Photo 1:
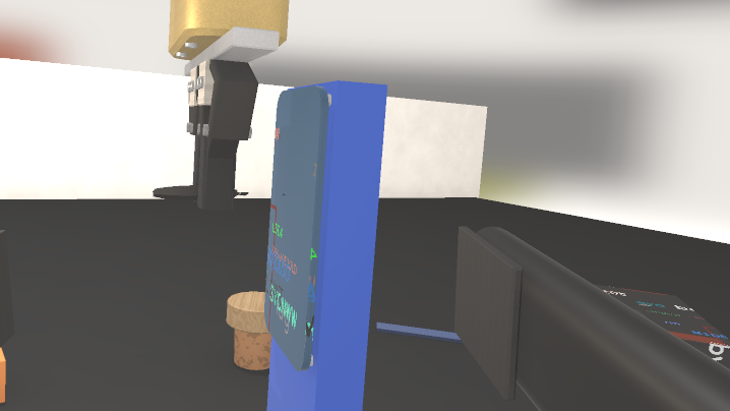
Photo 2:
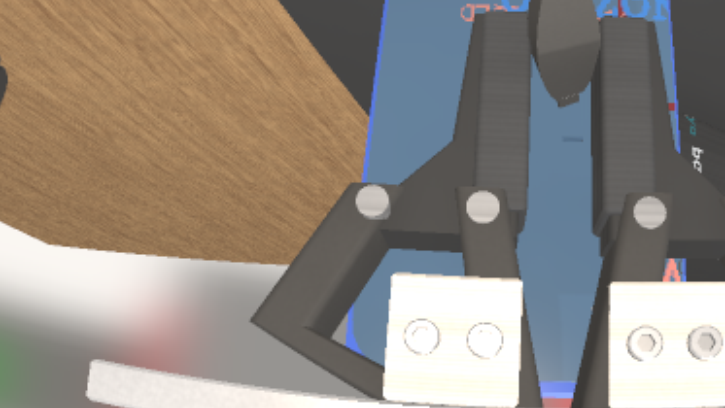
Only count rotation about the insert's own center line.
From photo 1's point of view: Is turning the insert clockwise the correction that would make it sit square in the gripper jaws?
yes
